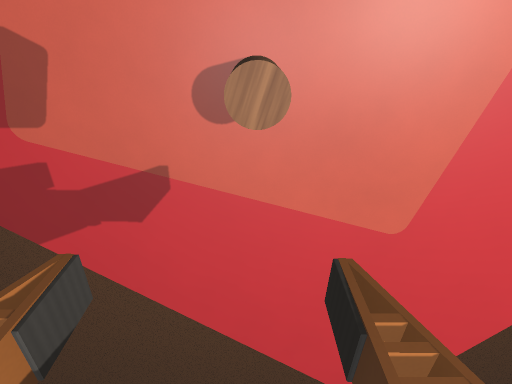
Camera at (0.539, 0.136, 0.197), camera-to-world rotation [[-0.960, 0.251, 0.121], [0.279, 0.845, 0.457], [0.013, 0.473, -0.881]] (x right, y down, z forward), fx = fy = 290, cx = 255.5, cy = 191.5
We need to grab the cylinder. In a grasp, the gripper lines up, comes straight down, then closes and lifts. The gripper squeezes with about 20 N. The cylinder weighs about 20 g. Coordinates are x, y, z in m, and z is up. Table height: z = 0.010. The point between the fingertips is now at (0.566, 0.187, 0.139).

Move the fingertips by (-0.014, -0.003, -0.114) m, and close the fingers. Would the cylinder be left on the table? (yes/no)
yes
